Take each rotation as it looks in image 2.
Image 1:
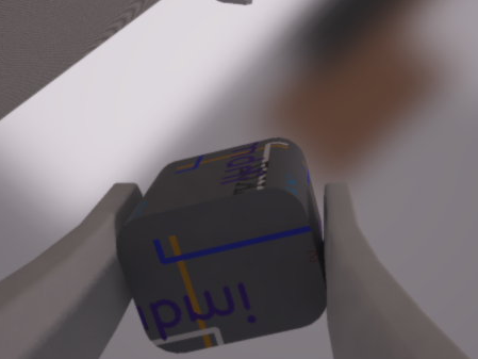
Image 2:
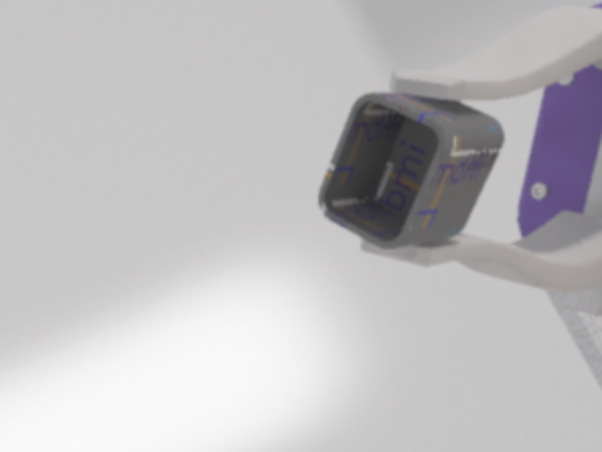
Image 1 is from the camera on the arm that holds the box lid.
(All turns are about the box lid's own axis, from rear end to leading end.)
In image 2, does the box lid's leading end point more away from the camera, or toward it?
Toward

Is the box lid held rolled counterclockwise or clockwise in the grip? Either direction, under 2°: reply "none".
Clockwise

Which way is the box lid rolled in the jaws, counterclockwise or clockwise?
Clockwise
